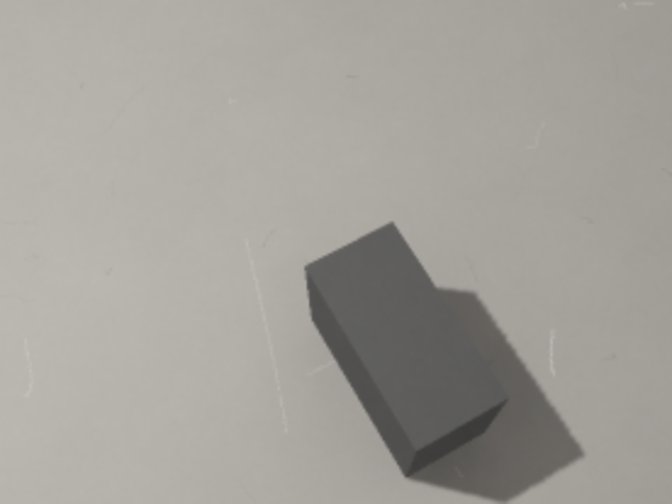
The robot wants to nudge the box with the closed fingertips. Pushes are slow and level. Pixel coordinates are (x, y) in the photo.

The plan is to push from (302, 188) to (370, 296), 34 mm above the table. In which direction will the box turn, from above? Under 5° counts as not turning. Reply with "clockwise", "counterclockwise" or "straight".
straight
